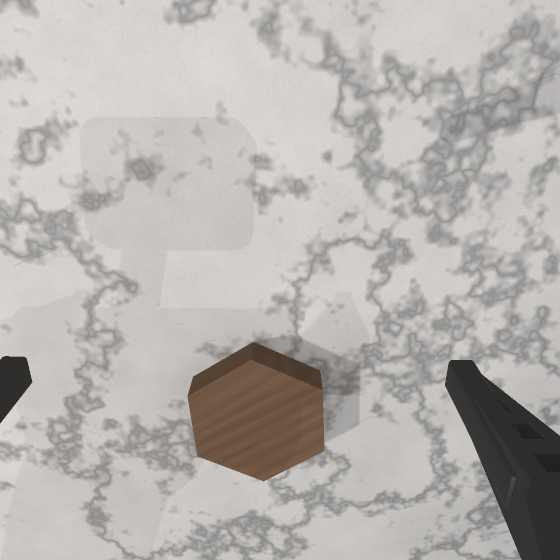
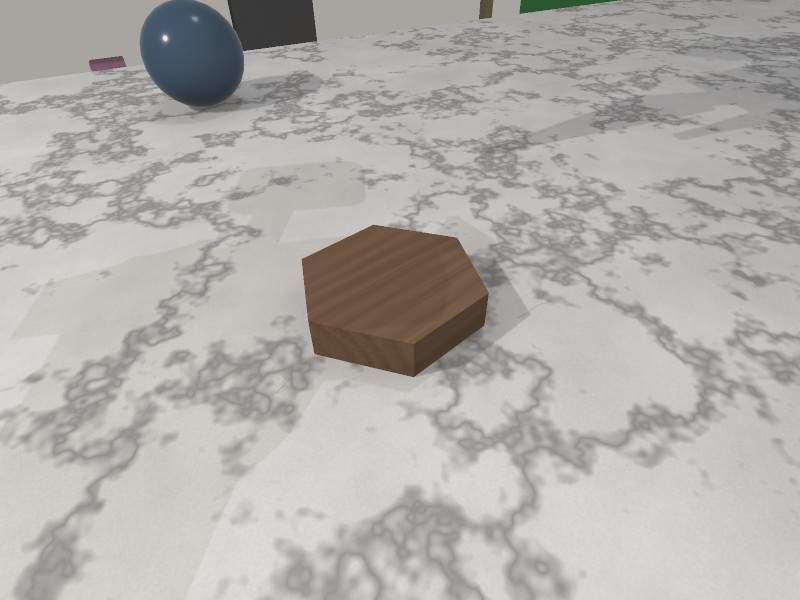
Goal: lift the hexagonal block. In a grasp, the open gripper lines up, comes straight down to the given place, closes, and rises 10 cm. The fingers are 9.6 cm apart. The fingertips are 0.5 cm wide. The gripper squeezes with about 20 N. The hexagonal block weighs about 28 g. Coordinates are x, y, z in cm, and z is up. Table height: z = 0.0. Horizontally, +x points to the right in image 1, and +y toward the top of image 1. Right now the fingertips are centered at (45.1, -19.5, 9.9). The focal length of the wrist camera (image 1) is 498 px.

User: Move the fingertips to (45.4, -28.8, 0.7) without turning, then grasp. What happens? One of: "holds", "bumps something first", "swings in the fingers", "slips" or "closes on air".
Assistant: holds

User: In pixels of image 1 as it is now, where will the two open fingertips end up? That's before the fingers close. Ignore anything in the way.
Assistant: (166, 425) and (368, 427)

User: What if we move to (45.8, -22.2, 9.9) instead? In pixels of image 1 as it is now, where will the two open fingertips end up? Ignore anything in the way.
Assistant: (79, 460) and (459, 463)
